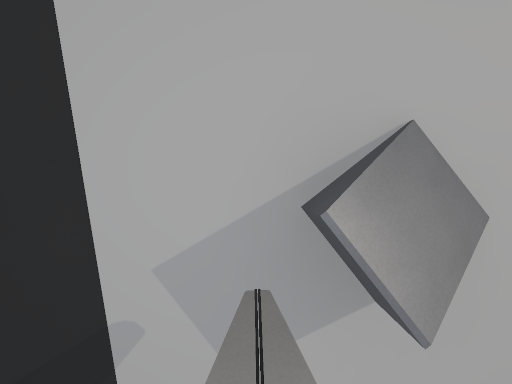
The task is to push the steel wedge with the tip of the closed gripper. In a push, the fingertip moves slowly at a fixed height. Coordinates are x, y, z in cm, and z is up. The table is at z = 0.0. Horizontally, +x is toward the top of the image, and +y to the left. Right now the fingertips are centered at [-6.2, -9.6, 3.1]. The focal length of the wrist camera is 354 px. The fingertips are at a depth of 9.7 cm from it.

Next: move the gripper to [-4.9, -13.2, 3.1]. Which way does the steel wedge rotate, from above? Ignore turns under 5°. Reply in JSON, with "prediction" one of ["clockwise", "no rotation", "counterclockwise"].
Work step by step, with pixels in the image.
The push goes from [257, 297] to [387, 250].
In the image, it goes mostly right.
The center of mass is at [391, 228]. Projected to the push's height, it's at [416, 236].
The push's line passes through the center of mass.
Pushing right, through the center of mass, slides it with almost no turn.
Answer: {"prediction": "no rotation"}
